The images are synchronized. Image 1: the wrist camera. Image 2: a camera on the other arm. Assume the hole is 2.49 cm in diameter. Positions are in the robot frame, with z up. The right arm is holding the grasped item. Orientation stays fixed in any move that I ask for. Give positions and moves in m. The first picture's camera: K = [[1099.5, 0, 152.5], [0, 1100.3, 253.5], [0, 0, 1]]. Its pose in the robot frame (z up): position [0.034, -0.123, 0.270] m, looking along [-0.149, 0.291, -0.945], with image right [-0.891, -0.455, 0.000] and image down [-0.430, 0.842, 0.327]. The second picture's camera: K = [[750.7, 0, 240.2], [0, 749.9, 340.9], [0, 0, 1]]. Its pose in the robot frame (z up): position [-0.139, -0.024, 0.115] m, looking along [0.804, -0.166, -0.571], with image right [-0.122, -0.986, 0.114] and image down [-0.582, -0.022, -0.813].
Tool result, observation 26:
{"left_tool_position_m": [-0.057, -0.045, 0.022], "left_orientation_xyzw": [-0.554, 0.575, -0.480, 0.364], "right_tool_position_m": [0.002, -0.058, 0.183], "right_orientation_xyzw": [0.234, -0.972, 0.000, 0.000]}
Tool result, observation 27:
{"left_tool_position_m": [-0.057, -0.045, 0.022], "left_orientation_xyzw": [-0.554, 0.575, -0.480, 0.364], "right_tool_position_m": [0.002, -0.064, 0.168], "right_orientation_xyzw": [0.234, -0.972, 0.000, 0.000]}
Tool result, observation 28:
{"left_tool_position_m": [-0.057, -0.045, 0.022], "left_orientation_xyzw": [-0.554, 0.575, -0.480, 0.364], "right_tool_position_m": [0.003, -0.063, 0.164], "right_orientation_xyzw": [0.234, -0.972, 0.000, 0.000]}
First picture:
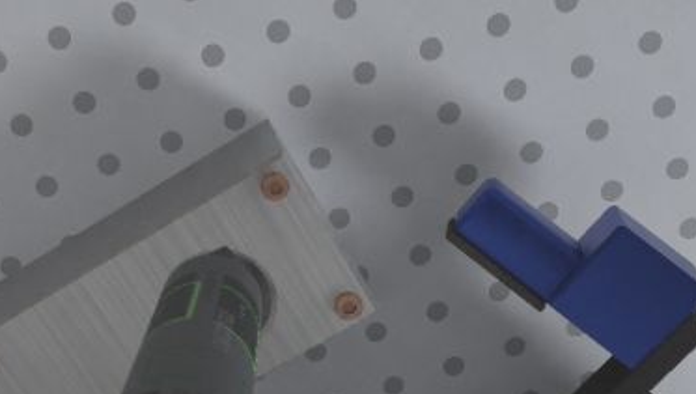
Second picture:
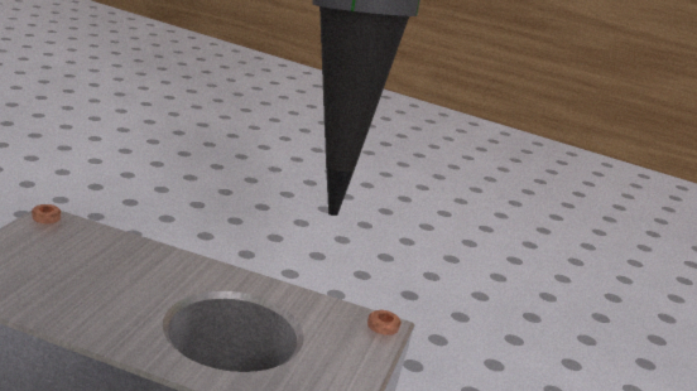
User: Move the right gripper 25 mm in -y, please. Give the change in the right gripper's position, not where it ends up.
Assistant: [0.000, -0.025, 0.000]

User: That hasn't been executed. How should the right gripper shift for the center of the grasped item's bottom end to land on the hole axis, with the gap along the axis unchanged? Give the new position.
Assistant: [-0.006, -0.045, 0.164]
